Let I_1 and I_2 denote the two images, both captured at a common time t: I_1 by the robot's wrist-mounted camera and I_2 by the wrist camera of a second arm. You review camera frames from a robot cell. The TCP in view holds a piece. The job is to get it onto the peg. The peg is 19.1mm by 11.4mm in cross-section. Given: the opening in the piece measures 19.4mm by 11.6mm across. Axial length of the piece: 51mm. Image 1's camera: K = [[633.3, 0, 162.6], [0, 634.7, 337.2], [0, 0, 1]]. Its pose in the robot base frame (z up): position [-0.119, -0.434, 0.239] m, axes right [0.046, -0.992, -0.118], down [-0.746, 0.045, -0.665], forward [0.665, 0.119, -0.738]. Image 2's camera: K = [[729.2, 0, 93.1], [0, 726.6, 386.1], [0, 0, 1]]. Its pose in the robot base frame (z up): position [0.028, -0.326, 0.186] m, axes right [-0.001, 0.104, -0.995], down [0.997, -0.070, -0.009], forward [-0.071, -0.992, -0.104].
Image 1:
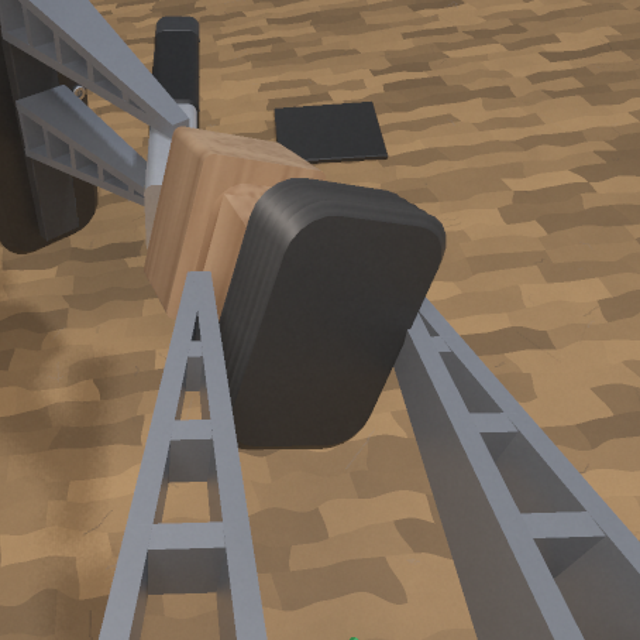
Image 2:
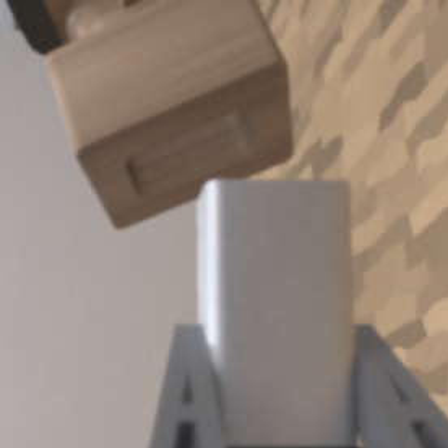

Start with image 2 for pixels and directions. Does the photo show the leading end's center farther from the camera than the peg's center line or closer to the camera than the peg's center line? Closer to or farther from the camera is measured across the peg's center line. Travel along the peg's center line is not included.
Farther

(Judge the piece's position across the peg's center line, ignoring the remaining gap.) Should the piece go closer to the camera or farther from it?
Closer

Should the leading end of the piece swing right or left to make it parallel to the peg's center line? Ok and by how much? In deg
18° left

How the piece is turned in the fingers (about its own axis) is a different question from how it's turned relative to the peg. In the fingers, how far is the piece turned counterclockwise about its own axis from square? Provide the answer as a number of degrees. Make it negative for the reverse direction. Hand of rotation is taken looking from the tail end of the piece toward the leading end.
-12

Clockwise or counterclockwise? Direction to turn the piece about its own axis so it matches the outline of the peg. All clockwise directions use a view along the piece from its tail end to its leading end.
Counterclockwise

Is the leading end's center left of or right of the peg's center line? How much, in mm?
11.0 mm left

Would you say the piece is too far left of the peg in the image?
Yes

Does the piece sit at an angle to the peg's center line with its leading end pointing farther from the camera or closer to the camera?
Closer
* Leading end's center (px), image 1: [210, 210]
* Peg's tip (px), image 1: [170, 221]
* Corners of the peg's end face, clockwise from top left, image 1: [143, 184], [197, 185], [194, 254], [146, 253]
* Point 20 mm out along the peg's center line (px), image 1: [167, 282]
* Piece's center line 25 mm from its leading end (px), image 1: [258, 263]
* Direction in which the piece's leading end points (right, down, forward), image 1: [-0.26, -0.52, 0.81]
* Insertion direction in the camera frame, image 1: [0.03, -0.75, 0.67]
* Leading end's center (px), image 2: [191, 156]
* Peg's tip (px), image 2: [270, 194]
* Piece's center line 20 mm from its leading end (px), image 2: [153, 59]
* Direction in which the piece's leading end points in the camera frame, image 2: [0.26, 0.89, -0.37]
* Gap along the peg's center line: 8.8 mm
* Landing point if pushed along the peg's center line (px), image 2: [192, 214]
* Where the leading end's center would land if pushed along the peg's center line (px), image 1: [210, 185]

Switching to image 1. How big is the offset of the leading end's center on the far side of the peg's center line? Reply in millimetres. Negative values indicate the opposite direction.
-9.5
